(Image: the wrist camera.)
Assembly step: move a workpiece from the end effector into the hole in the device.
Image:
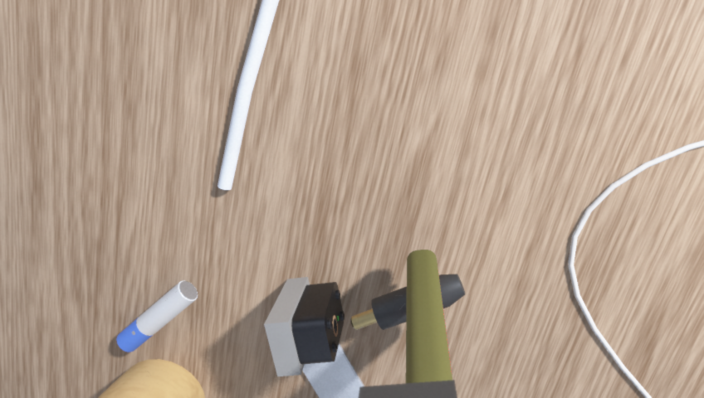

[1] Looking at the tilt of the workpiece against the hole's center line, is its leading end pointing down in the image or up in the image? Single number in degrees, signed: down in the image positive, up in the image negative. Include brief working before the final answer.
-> Leading end at (352, 323)
30 mm back along its center line: (424, 297)
If it were straight, that would be at (429, 316)
The difference has a component of 18.9 px up in the image
At about 2.7 px/mm, that's 18.9 / 2.7 = 7.0 mm
Its back end leans asin(7.0 / 30) = 13° that way, so its leading end points down in the image
Final answer: 13

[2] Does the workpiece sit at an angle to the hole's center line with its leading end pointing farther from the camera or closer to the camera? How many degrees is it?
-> 8 degrees farther
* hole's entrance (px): (335, 326)
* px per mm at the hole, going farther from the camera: 0.5
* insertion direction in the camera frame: [-0.98, 0.13, 0.15]
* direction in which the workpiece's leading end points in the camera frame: [-0.90, 0.38, 0.22]
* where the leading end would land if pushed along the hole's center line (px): (333, 325)
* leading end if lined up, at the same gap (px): (354, 324)
